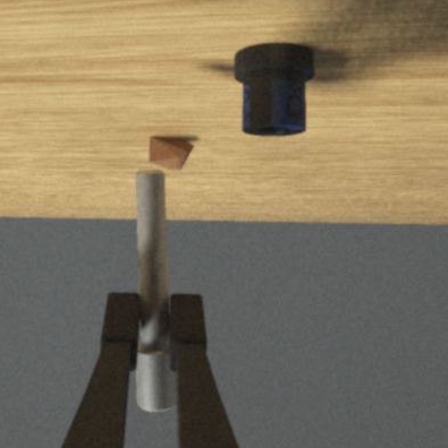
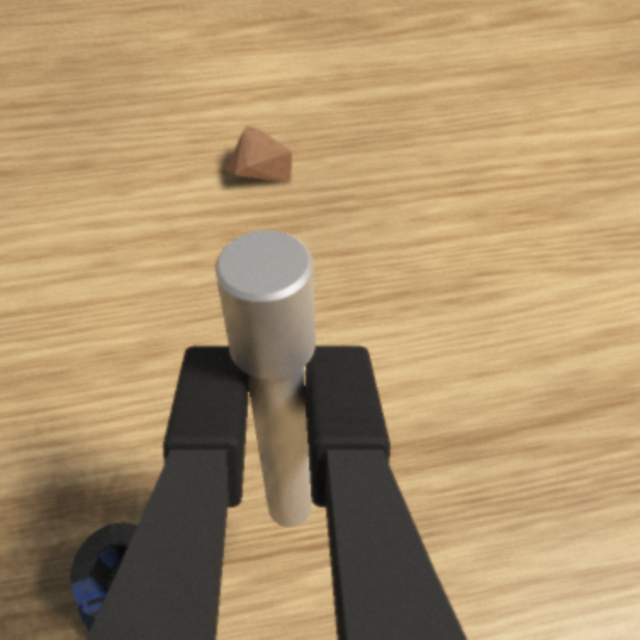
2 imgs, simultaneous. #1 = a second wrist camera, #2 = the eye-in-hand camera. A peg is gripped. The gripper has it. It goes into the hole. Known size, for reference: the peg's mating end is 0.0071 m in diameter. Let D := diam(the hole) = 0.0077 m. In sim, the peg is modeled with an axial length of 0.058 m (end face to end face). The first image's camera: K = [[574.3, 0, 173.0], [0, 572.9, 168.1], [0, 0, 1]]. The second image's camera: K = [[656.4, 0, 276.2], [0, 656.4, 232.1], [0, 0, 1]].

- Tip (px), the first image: (150, 170)
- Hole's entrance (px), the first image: (273, 130)
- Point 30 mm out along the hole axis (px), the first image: (273, 259)
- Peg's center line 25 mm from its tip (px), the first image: (153, 271)
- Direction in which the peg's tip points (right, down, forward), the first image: [-0.03, -1.00, -0.01]
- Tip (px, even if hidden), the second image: (289, 507)
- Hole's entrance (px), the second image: (115, 569)
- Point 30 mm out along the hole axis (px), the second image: (71, 518)
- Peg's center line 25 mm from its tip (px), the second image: (281, 426)
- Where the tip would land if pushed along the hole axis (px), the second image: (289, 523)
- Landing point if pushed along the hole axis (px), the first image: (151, 132)
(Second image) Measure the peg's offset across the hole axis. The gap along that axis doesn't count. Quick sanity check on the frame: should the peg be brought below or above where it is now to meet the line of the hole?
Below
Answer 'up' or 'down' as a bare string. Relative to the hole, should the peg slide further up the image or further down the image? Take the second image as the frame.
down
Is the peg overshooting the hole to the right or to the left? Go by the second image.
right
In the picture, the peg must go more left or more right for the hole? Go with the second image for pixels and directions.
More left
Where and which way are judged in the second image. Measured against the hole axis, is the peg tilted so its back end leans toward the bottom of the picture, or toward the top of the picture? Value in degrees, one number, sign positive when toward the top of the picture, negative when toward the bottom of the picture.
+8
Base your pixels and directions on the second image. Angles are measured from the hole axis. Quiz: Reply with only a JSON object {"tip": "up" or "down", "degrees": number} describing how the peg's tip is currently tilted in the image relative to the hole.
{"tip": "down", "degrees": 8}
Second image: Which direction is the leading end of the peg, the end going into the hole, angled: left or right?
right
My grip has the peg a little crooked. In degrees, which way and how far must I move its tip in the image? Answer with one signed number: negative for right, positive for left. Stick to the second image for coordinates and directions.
3°
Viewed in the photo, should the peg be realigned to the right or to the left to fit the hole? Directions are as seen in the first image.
Right
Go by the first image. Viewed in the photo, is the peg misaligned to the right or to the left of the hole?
Left
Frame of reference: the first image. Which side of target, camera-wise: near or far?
Far.
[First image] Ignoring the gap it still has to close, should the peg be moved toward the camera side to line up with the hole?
Yes
